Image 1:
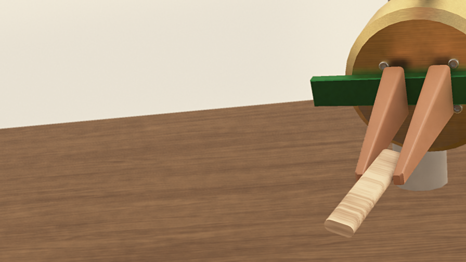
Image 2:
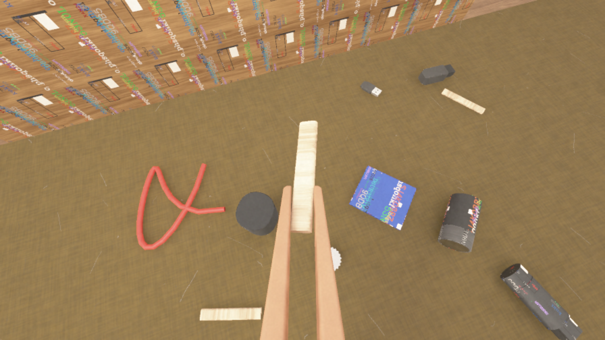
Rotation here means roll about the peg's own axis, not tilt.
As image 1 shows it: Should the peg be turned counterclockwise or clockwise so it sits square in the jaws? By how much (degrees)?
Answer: Counterclockwise, 14°
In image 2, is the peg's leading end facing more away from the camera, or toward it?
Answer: Away
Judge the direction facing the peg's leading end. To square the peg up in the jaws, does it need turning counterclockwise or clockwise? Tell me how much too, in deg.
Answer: Counterclockwise, 14°
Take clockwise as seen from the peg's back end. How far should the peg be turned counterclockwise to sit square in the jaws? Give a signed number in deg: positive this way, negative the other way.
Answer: -14
